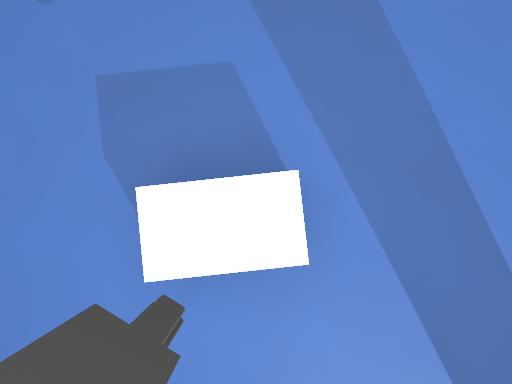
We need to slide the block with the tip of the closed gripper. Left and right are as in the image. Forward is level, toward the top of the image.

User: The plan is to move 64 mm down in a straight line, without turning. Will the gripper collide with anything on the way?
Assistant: Yes.
